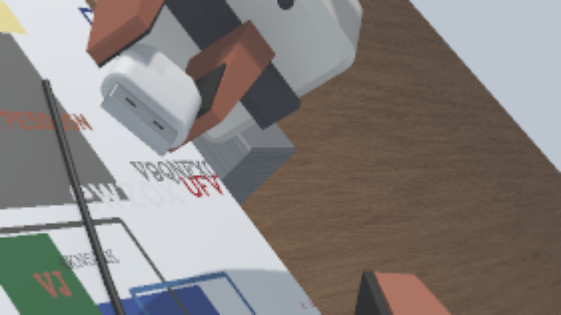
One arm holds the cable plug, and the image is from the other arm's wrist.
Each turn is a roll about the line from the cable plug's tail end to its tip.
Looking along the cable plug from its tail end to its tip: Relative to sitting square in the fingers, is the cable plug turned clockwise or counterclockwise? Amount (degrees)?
clockwise, 13°
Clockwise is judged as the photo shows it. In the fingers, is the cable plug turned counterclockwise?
yes
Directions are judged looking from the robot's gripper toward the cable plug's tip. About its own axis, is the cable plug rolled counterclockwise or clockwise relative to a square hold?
clockwise
